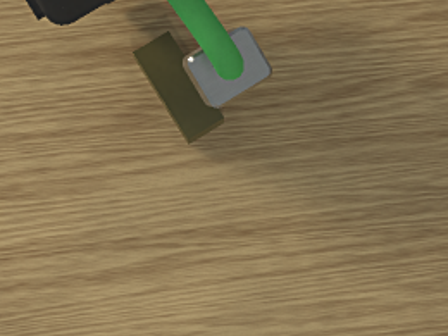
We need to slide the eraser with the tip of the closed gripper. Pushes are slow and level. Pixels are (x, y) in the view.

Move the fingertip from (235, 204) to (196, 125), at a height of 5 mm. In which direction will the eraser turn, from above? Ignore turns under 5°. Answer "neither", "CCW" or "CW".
neither
